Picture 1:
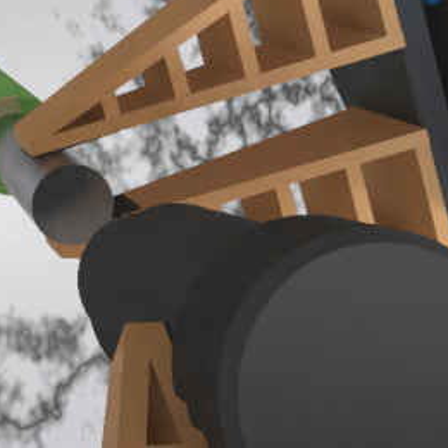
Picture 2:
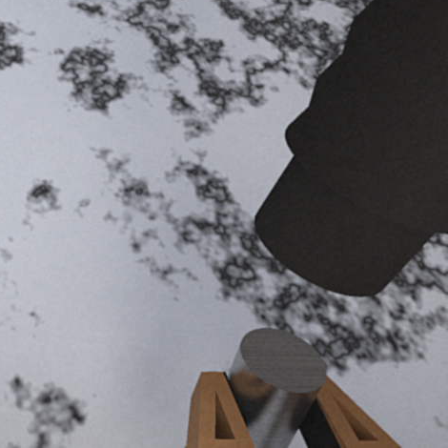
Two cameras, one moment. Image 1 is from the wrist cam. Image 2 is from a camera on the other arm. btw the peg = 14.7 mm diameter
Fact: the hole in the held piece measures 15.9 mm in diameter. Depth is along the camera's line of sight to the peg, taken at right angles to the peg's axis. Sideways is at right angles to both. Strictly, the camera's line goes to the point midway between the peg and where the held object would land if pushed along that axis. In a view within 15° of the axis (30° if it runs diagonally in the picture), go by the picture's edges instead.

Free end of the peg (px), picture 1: [72, 204]
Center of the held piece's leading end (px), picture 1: [142, 279]
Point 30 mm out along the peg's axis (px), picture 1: [129, 264]
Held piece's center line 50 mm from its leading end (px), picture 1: [307, 360]
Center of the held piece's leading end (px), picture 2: [317, 248]
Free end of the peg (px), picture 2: [282, 358]
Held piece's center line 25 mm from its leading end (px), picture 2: [424, 108]
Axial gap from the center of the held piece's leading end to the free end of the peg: 27.8 mm
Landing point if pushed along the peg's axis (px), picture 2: [264, 365]
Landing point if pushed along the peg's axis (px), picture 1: [87, 222]
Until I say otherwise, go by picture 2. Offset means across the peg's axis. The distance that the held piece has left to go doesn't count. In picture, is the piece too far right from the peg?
No
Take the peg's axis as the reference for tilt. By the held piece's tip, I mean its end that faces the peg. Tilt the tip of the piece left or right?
Right
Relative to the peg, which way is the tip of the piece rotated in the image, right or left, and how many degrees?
Left, 10 degrees
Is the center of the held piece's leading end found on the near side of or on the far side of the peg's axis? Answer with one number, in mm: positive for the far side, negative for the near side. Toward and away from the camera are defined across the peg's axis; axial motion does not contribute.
-3.8
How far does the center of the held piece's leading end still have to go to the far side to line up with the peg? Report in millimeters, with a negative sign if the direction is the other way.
+3.8
